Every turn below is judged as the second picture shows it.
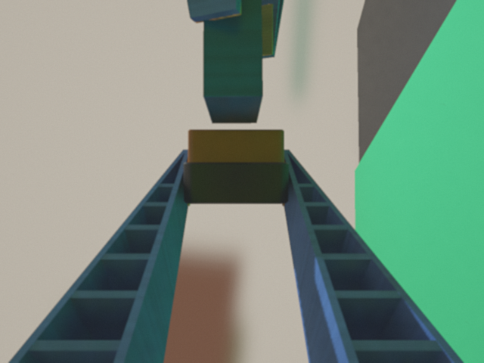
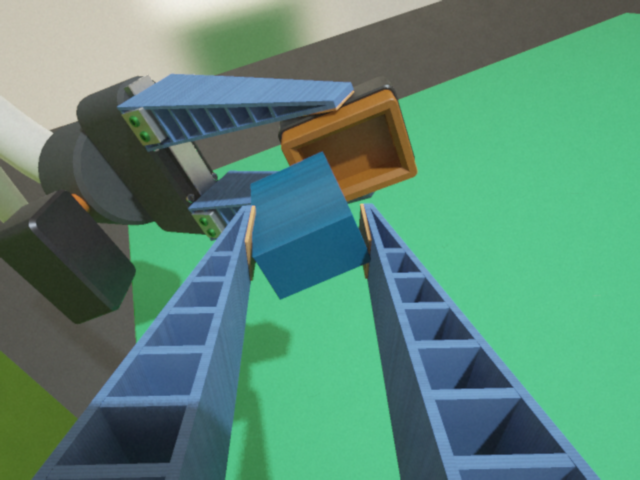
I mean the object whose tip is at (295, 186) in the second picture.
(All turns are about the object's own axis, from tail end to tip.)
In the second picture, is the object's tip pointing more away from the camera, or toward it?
Away
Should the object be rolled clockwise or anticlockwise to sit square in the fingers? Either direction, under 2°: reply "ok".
Clockwise
